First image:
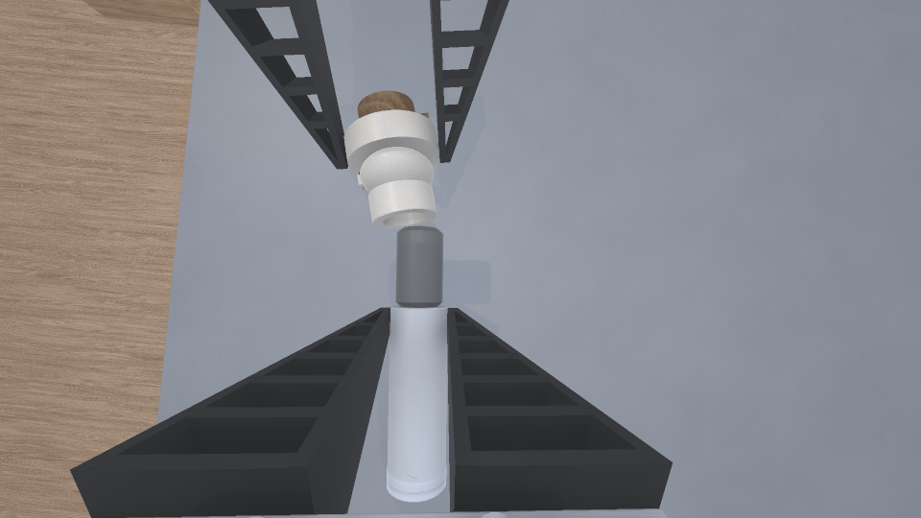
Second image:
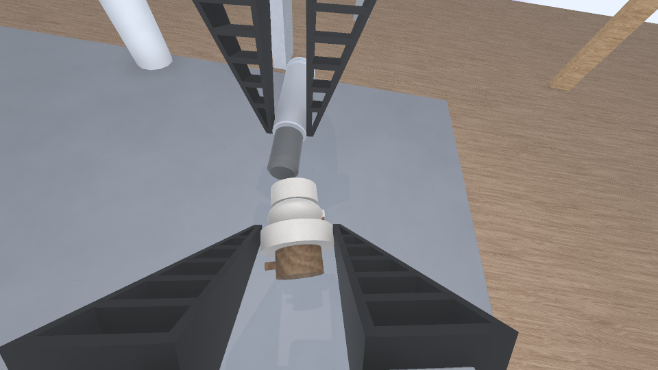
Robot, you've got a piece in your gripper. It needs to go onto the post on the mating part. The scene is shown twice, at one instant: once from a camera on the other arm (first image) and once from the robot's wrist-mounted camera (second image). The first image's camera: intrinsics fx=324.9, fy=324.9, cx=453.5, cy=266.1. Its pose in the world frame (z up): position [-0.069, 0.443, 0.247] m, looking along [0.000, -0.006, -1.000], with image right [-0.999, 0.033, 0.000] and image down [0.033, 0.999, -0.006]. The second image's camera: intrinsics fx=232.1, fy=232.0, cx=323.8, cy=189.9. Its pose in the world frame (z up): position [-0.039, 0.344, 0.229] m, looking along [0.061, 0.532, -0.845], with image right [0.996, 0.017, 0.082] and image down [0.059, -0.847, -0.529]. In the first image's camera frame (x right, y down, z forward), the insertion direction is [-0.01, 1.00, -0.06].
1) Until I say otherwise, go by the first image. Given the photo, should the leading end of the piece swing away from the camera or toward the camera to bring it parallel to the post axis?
Away
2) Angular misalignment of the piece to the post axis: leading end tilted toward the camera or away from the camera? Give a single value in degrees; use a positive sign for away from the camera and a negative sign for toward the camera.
-4
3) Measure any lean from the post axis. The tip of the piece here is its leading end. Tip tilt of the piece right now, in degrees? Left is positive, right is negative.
-11°
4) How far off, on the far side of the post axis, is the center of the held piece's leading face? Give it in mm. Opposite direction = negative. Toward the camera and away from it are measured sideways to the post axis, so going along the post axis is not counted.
+8
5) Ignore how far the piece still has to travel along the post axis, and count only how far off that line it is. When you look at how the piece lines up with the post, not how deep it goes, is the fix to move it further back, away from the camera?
No
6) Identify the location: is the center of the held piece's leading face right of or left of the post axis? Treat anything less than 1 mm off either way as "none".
Left
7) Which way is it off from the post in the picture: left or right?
Left
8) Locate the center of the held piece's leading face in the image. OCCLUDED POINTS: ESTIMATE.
(405, 219)
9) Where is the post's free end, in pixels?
(420, 229)
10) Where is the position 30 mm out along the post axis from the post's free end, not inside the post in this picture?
(421, 158)
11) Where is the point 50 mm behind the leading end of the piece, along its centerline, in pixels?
(386, 113)
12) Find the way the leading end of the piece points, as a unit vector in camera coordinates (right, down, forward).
[0.18, 0.98, -0.11]
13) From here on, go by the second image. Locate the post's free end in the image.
(282, 173)
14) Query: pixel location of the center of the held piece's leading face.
(293, 188)
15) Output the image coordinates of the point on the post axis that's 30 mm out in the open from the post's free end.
(273, 220)
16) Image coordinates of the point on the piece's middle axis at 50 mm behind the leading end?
(300, 272)
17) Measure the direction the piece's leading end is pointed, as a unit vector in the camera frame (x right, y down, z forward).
[-0.12, -0.90, 0.43]
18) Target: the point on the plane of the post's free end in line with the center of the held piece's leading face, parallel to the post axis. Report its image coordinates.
(294, 180)
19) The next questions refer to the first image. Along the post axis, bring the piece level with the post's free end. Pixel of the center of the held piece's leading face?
(405, 232)
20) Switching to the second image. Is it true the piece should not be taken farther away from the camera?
Yes
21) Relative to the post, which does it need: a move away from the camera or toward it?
toward
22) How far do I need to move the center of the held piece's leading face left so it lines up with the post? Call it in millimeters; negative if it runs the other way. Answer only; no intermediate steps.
+8
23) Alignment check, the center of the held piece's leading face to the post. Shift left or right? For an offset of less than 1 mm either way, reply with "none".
Left
